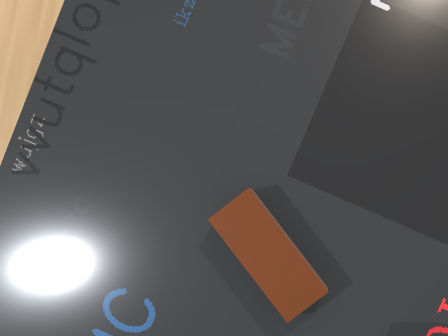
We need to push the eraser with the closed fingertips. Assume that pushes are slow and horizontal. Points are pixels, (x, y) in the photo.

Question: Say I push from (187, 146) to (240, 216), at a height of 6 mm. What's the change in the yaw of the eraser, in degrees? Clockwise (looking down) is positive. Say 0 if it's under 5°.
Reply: 0
